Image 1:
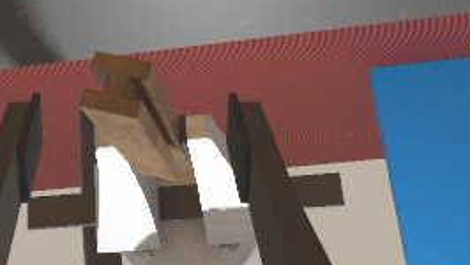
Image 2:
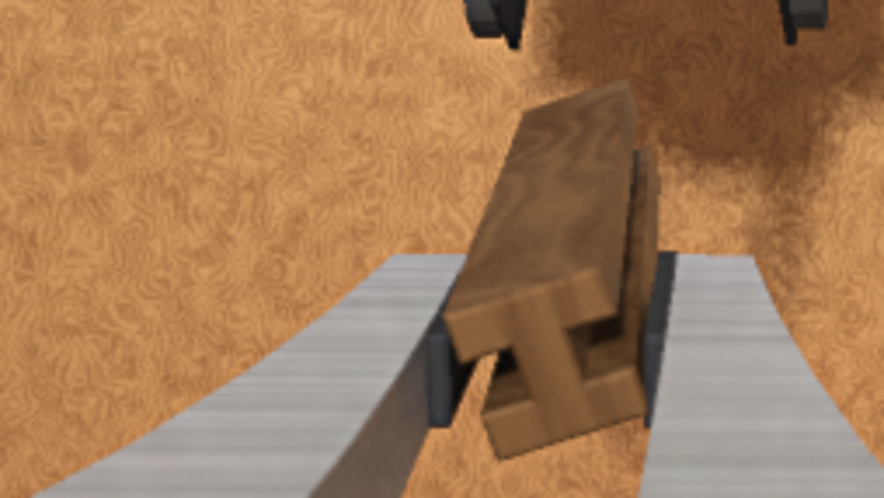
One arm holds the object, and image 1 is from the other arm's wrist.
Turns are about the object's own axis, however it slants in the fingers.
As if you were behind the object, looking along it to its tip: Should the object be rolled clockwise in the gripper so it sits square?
yes
